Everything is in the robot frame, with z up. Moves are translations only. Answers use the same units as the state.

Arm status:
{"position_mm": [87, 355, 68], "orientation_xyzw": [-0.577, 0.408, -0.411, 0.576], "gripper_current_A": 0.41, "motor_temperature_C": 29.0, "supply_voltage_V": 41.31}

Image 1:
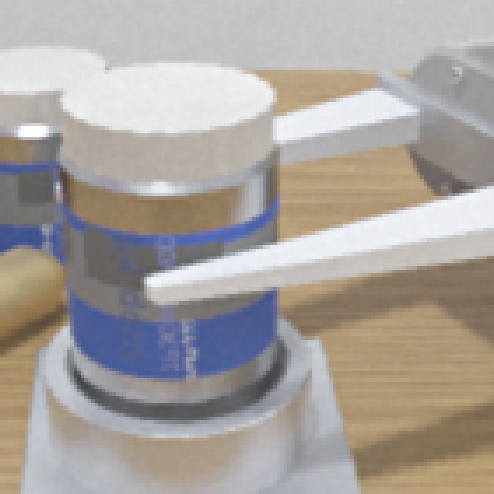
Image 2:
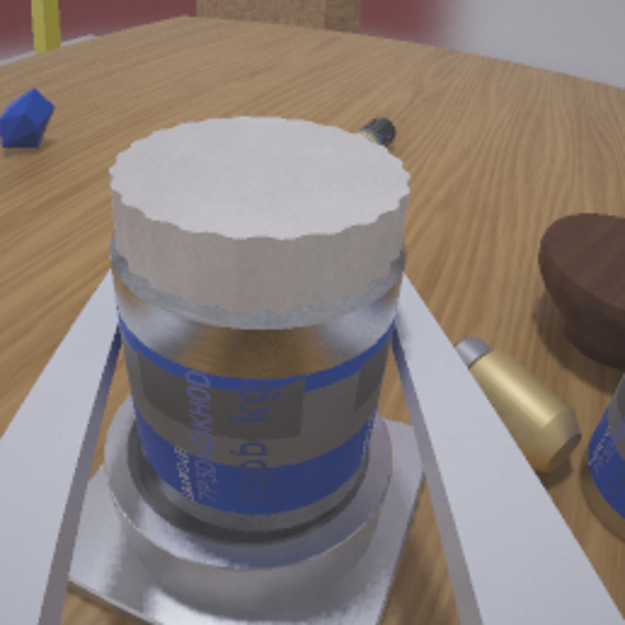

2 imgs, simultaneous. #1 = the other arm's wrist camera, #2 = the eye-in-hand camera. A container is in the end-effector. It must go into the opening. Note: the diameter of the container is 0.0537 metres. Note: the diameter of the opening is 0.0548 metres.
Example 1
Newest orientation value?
[-0.577, 0.408, -0.411, 0.576]
